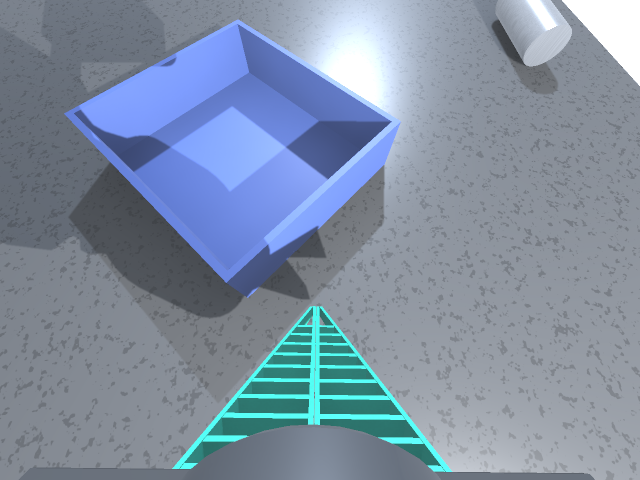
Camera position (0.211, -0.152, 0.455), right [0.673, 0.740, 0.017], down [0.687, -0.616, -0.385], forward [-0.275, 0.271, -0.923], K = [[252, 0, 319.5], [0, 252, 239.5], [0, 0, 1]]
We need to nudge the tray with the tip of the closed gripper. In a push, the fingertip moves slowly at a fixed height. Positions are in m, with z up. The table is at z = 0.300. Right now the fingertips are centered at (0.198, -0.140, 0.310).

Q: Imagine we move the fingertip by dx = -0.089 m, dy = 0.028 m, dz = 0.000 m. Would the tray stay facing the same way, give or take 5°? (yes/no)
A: yes

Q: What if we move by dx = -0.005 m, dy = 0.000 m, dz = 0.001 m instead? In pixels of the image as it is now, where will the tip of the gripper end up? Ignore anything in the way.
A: (310, 304)

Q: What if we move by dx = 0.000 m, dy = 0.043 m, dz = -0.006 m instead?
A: (367, 264)

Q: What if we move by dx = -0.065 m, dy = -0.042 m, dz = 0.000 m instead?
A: (188, 275)

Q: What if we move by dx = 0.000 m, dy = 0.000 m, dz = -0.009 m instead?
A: (316, 312)
